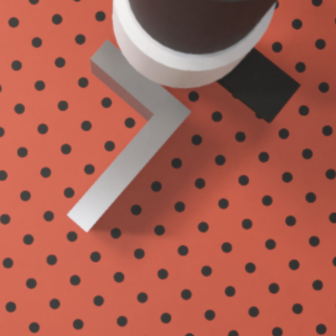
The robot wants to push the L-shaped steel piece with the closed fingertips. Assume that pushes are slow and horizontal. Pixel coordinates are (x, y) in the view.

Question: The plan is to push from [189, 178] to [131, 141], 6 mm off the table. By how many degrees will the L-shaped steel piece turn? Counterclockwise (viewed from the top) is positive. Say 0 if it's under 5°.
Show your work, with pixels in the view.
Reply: In the view, it goes mostly left.
The center of mass is at [128, 136].
The push's line passes through the center of mass.
Pushing left, through the center of mass, slides it with almost no turn.
Answer: 0
